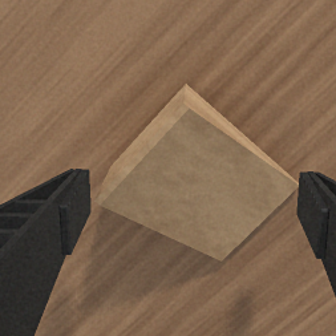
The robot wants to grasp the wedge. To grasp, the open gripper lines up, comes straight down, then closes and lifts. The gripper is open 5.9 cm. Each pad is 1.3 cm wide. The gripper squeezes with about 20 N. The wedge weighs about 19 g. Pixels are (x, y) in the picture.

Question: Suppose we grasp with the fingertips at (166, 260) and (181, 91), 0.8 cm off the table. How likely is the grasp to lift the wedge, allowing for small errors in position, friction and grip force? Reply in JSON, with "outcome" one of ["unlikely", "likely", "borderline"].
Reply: {"outcome": "borderline"}
